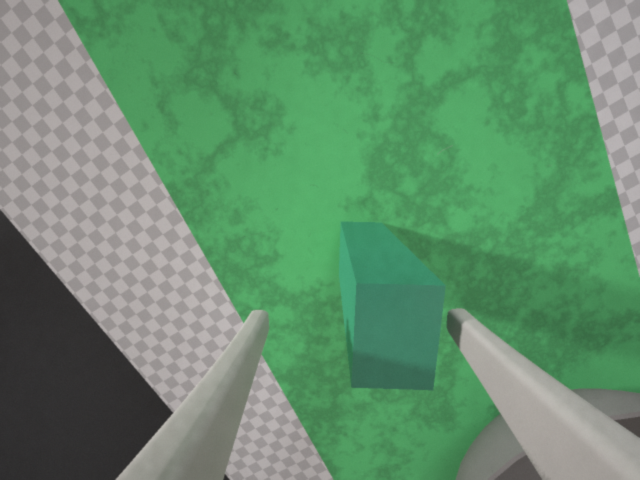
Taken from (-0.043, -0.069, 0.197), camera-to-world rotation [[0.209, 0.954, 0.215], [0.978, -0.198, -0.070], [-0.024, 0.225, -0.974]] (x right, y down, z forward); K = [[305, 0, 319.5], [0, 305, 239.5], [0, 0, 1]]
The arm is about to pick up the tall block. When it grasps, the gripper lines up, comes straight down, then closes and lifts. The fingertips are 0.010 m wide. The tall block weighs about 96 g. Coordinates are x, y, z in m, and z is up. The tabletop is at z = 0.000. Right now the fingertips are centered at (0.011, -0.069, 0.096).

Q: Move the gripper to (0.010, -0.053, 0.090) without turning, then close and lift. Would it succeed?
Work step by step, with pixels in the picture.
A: Open fingertips: (312, 304) and (484, 302)
Their height above the table: 0.090 m
Way in: clear.
The fingers overlap it by 0.021 m from their tips.
Width at the pads: 0.027 m
Once gripped, the pads press on it head-on.
Weight: about 96 g
Center of mass: (371, 277), 0.003 m horizontally from the middle of where it's gripped
The pads can hold that.
Answer: Yes.
